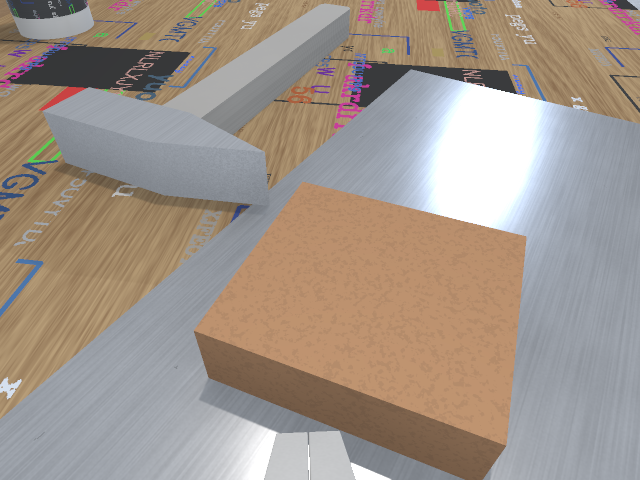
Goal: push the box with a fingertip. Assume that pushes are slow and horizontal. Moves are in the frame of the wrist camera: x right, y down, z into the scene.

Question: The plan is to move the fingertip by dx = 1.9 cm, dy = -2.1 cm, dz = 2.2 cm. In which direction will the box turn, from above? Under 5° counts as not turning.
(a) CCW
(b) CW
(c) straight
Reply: a
